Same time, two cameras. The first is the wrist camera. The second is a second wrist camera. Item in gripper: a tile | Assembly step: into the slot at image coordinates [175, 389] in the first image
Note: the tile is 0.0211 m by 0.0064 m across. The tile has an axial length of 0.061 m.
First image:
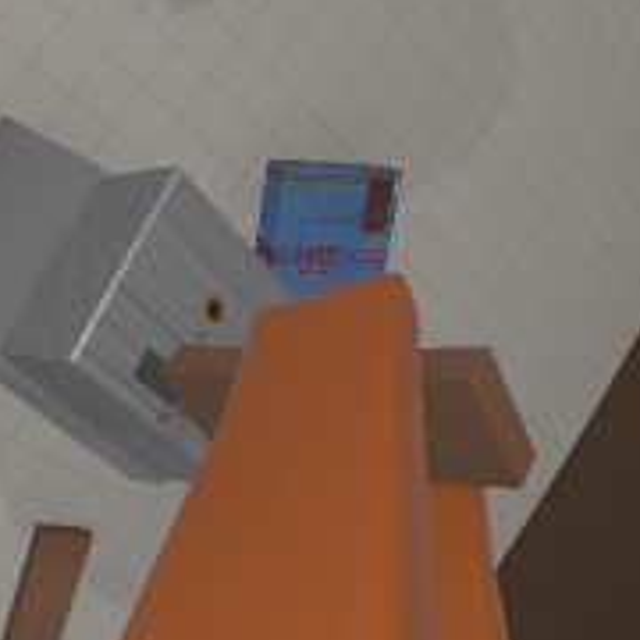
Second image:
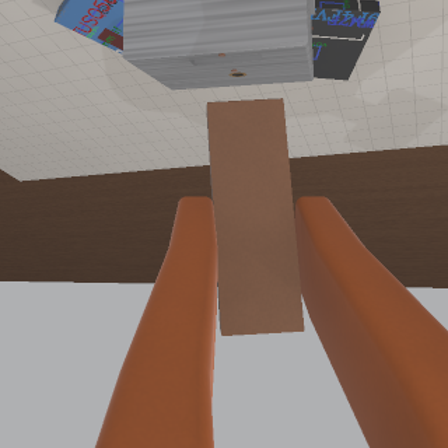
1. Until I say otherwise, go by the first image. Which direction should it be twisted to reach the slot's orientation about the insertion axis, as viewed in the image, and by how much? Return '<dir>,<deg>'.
counterclockwise,16
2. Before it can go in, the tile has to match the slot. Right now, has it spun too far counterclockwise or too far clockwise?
clockwise
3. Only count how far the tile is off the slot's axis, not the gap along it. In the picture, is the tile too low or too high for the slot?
It's too low in the picture.
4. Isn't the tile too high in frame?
No
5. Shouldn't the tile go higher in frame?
Yes
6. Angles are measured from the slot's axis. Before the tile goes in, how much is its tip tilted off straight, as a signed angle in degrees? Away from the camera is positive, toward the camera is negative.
+3°
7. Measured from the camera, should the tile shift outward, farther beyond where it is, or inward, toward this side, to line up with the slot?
Outward
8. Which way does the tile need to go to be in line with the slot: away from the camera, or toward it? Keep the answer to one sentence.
It needs to go away from the camera.
